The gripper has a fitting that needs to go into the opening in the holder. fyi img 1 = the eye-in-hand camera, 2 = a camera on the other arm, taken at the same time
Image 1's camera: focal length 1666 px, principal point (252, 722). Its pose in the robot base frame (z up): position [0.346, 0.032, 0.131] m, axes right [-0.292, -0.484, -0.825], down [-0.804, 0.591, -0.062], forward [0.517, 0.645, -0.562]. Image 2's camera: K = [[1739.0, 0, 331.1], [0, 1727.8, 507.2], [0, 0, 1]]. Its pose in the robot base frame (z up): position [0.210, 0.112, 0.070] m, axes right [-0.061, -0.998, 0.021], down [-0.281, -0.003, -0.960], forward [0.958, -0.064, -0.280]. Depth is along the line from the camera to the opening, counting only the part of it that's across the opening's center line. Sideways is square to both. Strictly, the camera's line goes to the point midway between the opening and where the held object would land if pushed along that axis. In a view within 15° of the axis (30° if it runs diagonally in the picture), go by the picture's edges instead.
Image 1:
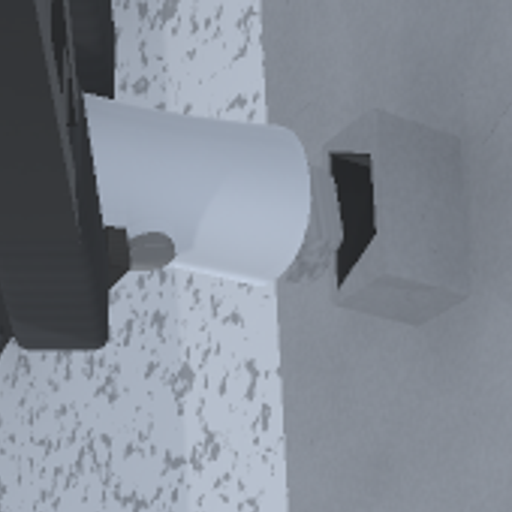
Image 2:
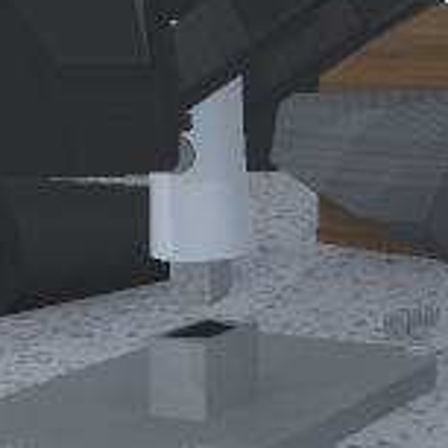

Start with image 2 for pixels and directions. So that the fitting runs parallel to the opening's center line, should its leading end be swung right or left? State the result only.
left
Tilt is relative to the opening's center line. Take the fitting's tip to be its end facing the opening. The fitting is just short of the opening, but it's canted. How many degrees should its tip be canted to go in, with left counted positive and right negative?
+4°
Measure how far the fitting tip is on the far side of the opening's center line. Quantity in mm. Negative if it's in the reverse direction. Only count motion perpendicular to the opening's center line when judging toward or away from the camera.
-4.4
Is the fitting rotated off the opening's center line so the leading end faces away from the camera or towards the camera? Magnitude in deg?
away, 3°
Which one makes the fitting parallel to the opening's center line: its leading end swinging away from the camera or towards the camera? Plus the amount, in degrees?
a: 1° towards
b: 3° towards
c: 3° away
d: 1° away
b
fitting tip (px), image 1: (327, 217)
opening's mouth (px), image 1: (352, 207)
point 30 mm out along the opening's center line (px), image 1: (126, 139)
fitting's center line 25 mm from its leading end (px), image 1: (129, 182)
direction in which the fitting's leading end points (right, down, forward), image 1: [0.84, -0.02, 0.54]
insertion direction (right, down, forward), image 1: [0.82, 0.06, 0.56]
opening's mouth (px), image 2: (204, 330)
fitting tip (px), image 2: (207, 300)
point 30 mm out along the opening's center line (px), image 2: (204, 142)
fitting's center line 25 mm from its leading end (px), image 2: (195, 141)
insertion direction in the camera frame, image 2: [-0.02, 0.96, 0.28]
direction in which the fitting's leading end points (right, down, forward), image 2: [0.05, 0.94, 0.33]
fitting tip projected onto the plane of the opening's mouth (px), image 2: (207, 335)
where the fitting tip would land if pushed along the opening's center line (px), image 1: (367, 229)
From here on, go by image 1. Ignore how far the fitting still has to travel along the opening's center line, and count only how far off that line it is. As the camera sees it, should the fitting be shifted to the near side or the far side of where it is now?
the far side
